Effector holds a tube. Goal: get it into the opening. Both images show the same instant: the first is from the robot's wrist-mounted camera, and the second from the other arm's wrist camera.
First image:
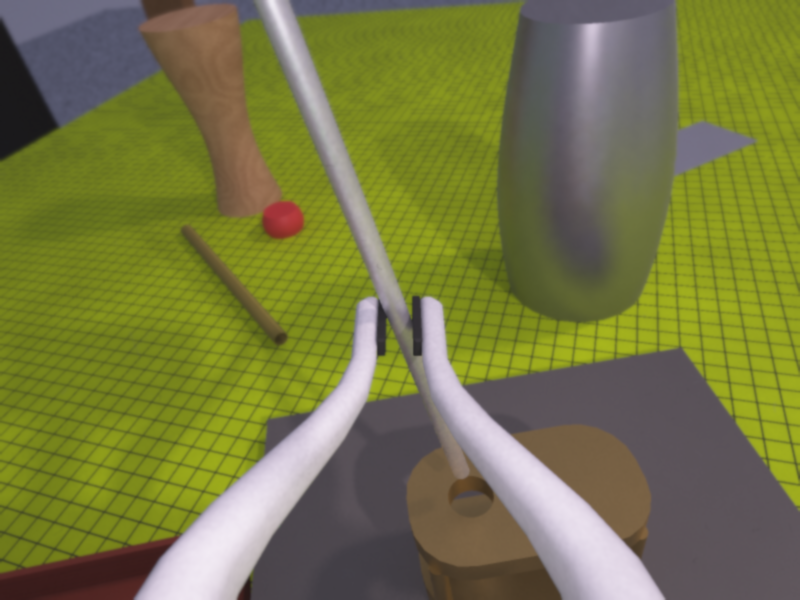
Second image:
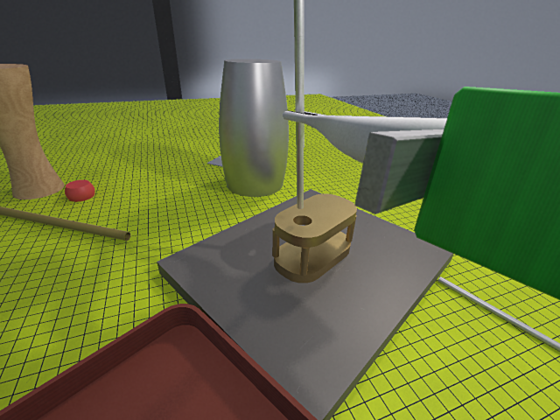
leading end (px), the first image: [461, 471]
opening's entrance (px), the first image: [470, 496]
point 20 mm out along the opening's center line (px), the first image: [466, 453]
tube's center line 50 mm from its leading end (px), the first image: [412, 351]
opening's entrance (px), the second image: [302, 220]
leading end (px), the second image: [300, 207]
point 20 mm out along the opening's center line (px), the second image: [304, 193]
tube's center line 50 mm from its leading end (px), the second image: [299, 134]
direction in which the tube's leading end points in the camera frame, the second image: [0.05, 0.79, 0.61]
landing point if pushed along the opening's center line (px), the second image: [299, 220]
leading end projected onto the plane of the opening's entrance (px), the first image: [463, 492]
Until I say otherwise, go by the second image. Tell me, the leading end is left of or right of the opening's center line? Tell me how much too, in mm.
left, 2 mm
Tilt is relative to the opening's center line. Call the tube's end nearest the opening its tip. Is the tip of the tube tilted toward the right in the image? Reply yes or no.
yes
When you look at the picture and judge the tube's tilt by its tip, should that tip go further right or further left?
The tip should go further left.
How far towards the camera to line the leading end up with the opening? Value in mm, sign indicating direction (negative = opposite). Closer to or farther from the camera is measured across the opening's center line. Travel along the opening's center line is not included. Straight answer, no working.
-1
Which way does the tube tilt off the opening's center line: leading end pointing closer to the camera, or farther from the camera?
farther
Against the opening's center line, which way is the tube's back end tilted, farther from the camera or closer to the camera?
closer
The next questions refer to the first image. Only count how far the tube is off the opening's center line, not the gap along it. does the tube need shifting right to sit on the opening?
yes
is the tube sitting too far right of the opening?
no
